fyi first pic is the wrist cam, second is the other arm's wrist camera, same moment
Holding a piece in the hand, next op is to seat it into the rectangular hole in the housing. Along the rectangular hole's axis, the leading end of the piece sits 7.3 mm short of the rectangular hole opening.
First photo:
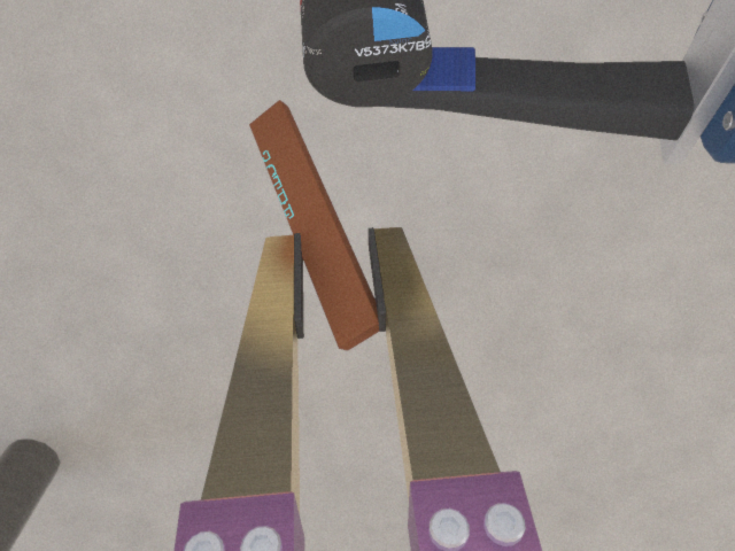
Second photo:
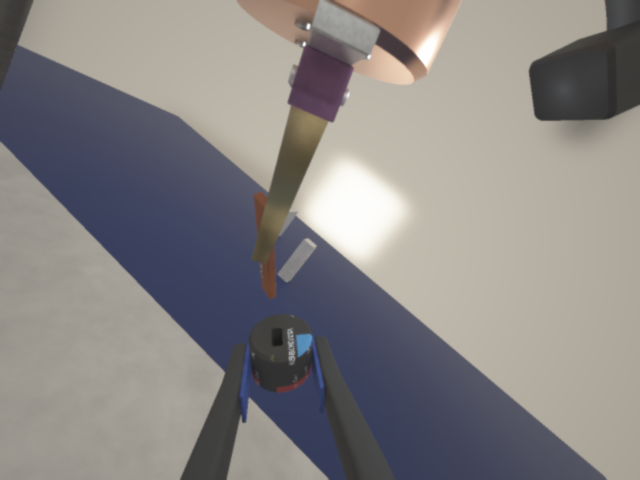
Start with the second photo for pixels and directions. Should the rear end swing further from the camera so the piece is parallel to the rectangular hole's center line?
Yes

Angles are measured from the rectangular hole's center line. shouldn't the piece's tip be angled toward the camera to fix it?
yes

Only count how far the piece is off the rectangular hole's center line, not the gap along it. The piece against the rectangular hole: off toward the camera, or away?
away

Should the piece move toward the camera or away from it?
toward

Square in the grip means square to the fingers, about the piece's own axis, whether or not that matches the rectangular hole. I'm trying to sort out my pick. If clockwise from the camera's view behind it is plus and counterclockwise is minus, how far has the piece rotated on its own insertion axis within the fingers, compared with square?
-31.2°

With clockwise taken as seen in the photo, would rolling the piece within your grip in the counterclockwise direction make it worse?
Yes

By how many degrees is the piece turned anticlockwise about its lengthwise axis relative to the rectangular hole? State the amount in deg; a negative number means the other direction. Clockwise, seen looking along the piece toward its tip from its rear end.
26.9

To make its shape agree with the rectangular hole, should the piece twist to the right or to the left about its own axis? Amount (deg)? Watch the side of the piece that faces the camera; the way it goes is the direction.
26.9° left
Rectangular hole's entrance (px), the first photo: (376, 71)
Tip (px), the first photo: (268, 116)
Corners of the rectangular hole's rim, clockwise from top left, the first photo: (352, 65), (400, 60), (400, 76), (354, 82)
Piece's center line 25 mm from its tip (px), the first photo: (299, 186)
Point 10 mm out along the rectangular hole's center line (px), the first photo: (380, 100)
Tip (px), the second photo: (269, 291)
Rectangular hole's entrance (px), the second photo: (276, 336)
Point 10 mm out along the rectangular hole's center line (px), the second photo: (276, 322)
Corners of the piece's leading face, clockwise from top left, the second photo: (261, 286), (268, 283), (276, 296), (270, 299)
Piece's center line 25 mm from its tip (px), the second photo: (267, 264)
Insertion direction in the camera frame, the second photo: [-0.04, 0.89, 0.45]
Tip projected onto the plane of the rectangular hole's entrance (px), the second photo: (269, 301)
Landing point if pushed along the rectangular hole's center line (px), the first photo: (268, 95)
